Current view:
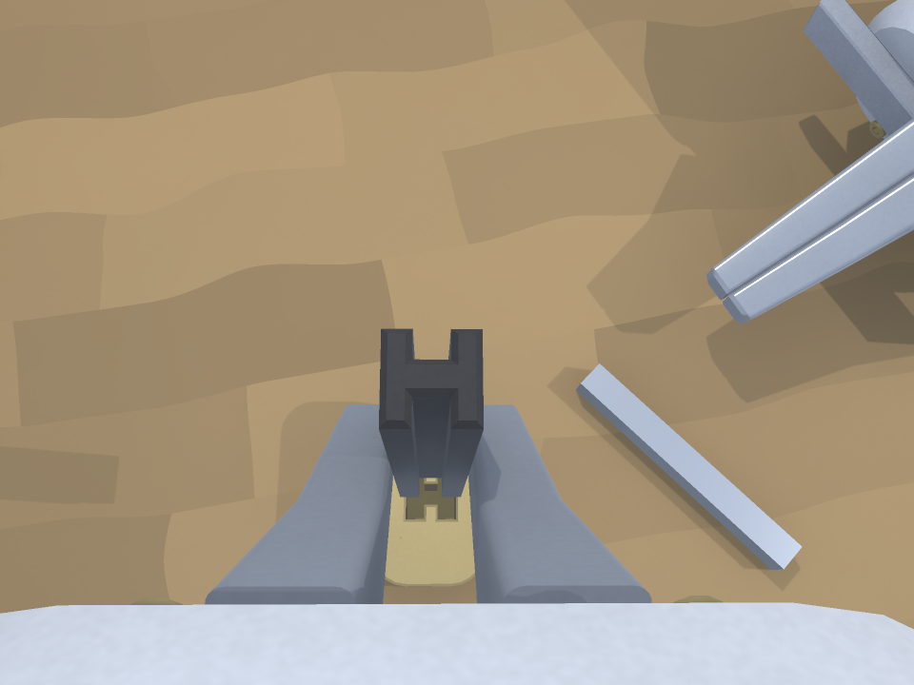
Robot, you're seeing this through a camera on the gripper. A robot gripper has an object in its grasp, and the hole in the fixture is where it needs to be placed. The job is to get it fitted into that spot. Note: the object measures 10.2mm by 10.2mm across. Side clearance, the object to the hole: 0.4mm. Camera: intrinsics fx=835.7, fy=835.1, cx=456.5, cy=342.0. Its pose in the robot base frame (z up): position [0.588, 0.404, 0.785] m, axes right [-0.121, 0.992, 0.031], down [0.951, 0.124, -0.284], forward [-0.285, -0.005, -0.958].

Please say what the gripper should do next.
It's lined up and straight, so push it straight in.
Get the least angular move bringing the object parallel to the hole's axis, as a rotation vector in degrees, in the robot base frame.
[0, 0, 0]
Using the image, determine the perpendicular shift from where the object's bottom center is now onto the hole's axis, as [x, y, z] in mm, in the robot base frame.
[-0.3, 0.1, 0.0]
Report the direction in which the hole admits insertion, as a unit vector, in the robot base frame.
[0.00, 0.00, -1.00]
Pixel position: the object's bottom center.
(430, 467)
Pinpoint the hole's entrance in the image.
(430, 494)
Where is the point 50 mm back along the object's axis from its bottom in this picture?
(431, 405)
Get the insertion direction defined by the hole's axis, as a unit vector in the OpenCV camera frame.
[-0.03, 0.28, 0.96]
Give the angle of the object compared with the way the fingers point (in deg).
36°
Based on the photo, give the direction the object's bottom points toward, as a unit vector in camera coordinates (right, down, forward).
[-0.03, 0.28, 0.96]
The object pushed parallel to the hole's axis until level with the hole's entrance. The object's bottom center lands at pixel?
(430, 495)
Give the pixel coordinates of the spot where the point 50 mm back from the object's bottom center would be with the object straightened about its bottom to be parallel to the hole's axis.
(431, 405)
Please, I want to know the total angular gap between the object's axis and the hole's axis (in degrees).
0°
